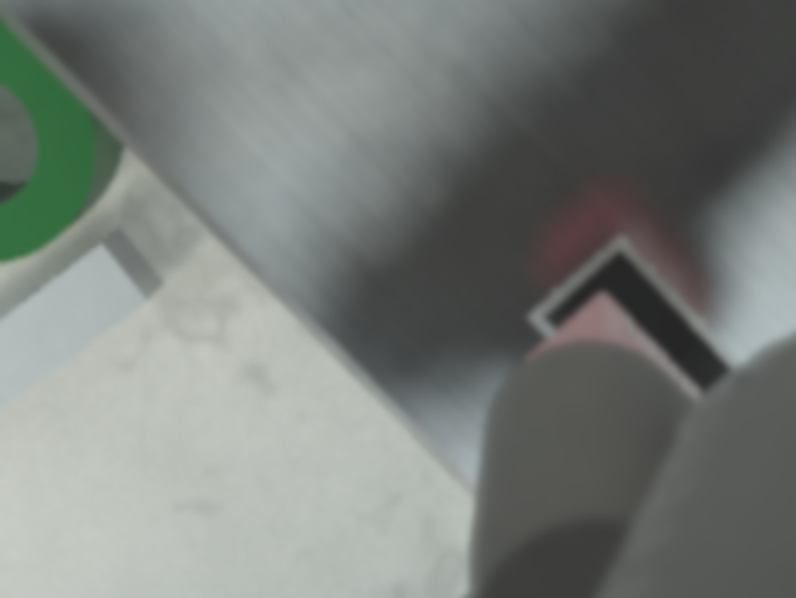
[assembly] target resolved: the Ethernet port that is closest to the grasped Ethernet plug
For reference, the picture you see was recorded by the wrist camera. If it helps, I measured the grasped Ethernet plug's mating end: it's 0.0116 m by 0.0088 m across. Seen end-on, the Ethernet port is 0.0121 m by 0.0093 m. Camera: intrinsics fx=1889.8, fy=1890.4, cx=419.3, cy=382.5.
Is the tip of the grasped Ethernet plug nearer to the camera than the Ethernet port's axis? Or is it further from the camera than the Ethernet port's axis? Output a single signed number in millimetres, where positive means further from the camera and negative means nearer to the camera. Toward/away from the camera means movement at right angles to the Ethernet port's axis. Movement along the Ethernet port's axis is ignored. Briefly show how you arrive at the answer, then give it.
Leading end at (626, 389), Ethernet port at (641, 347)
Gap along the axis ≈ 9.0 mm
Pushed straight in, it lands at (625, 347)
Its miss has a component of 0.2 px further from the camera
Scale that way ≈ 14.26 px/mm
Offset = 0.2 / 14.26 = 0.0 mm
Final answer: 0.0

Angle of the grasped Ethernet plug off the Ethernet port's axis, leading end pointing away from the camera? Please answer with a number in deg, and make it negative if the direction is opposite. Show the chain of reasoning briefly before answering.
Leading end at (626, 389)
20 mm back along its center line: (635, 516)
If it were straight, that would be at (626, 507)
The difference has a component of 9.4 px further from the camera
At about 17.67 px/mm, that's 9.4 / 17.67 = 0.5 mm
Its rear end leans asin(0.5 / 20) = 1° that way, so its leading end points nearer to the camera
Final answer: -1

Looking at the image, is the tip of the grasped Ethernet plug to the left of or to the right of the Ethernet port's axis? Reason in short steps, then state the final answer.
Leading end at (626, 389), Ethernet port at (641, 347)
Gap along the axis ≈ 9.0 mm
Pushed straight in, it lands at (625, 347)
Its miss has a component of 15.8 px to the left
Scale that way ≈ 14.98 px/mm
Offset = 15.8 / 14.98 = 1.1 mm
Final answer: Left
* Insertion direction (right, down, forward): [0.10, -0.31, 0.95]
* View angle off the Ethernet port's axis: 17°
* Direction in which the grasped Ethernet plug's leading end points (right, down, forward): [0.08, -0.33, 0.94]
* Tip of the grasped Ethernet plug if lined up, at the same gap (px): (643, 388)
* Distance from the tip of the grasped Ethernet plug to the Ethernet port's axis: 1.1 mm
